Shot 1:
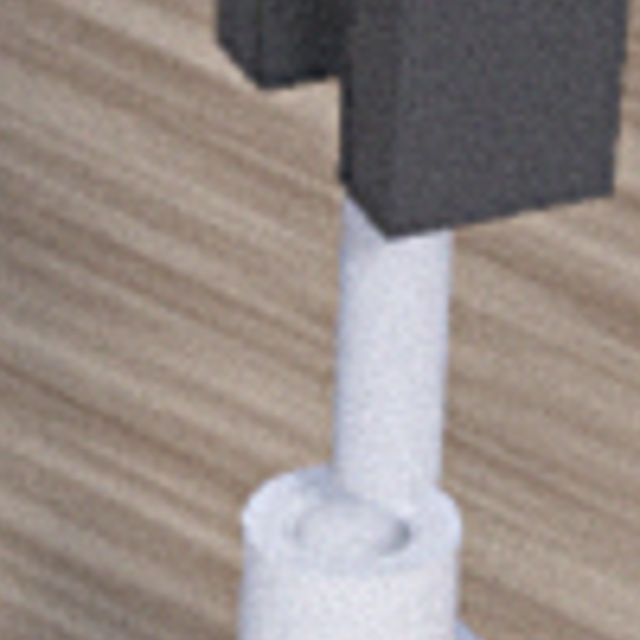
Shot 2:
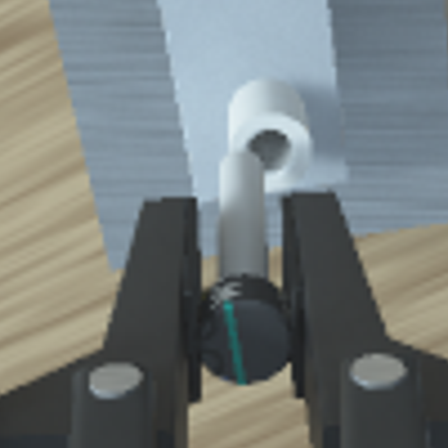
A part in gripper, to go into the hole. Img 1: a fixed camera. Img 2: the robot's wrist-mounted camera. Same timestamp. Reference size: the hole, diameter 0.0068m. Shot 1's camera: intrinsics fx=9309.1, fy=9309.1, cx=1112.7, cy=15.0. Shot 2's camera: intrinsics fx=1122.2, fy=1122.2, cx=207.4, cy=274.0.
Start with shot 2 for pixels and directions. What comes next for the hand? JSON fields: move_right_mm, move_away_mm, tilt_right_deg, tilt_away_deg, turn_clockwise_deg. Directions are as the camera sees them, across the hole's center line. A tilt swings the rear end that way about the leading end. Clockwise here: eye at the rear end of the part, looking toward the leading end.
{"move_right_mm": 4.4, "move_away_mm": 0.3, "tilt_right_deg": 1, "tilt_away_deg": 0, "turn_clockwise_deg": 0}
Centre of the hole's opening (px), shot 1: [352, 521]
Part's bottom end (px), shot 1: [386, 469]
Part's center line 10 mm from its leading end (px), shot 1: [393, 320]
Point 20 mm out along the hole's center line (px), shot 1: [363, 223]
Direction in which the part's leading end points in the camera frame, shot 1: [-0.08, 0.86, 0.50]
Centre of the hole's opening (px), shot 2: [270, 153]
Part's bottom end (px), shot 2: [241, 169]
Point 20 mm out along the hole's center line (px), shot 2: [276, 209]
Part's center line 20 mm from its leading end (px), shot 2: [242, 230]
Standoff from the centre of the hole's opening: 6.2 mm
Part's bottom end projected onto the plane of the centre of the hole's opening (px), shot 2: [240, 153]
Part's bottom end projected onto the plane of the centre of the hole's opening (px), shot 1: [382, 561]
